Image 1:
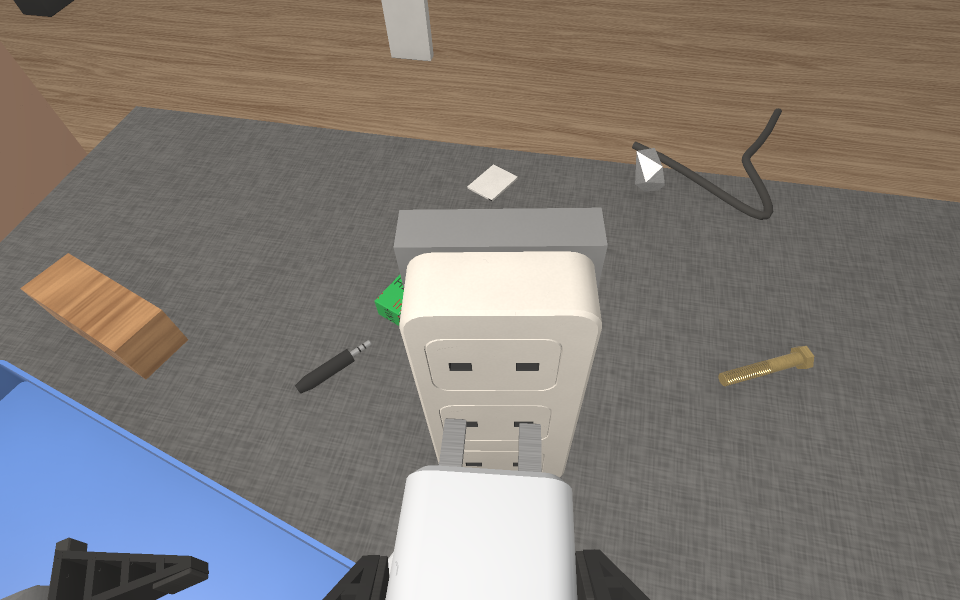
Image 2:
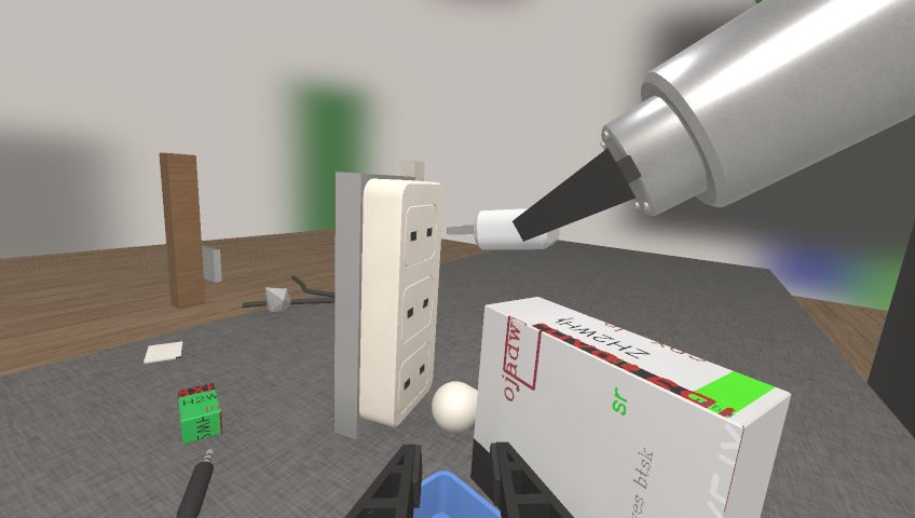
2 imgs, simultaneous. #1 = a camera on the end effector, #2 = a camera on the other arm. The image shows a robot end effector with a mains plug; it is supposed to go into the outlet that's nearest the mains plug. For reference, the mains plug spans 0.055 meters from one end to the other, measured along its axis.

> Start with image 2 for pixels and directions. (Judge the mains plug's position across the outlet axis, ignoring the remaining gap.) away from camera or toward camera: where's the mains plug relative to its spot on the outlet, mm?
toward camera, 0.8 mm
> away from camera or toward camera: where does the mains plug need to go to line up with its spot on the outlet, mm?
away from camera, 0.8 mm
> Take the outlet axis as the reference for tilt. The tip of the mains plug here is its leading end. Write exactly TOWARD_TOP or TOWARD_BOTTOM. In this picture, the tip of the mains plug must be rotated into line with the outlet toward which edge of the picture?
TOWARD_TOP
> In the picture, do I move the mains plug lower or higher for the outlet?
Move it lower in the picture.
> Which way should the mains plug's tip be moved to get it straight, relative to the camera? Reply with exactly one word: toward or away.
toward
